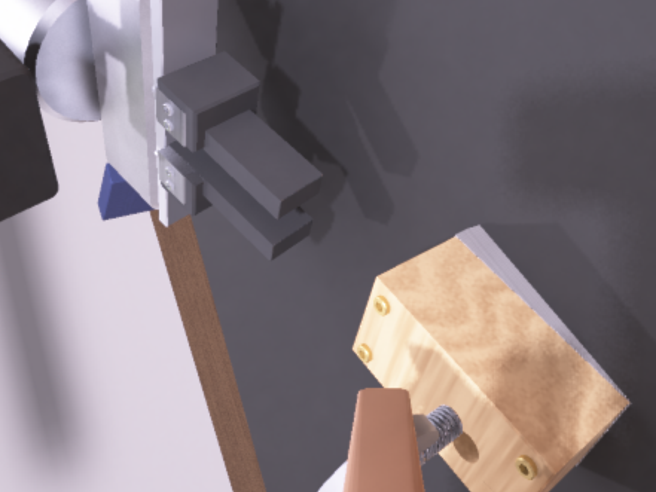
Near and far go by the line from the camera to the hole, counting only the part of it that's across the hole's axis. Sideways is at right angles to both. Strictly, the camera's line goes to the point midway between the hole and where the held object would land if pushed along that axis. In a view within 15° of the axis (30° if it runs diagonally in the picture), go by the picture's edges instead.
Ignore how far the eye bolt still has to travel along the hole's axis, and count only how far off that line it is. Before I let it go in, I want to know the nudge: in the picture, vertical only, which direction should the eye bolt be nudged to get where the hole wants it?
Down
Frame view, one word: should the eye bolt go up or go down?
down
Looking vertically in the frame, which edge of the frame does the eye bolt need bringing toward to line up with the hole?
The bottom edge
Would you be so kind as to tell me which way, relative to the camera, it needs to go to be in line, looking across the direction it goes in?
Away from the camera
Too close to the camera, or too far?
Too close.
